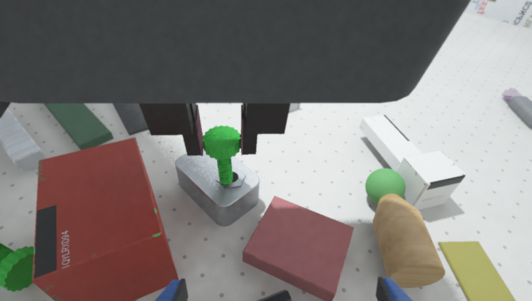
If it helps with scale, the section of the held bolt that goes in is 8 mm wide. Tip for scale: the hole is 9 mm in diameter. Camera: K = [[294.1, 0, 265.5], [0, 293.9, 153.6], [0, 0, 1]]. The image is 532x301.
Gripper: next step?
Tilt the held bolt's tail end 2 deg right, pivoting on its tip. Shift the held bolt 2.7 mm right and 2.4 mm farther from the camera. Then guide it straight in.
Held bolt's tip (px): (226, 179)
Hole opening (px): (230, 176)
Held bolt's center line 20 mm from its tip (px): (223, 154)
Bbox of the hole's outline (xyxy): [223, 171, 238, 182]
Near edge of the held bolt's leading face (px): (226, 184)
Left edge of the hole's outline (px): (223, 177)
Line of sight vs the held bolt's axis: 42 deg
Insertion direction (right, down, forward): [-0.06, 0.72, 0.69]
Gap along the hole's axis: 0.8 mm
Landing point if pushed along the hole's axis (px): (226, 180)
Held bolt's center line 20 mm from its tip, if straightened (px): (224, 154)
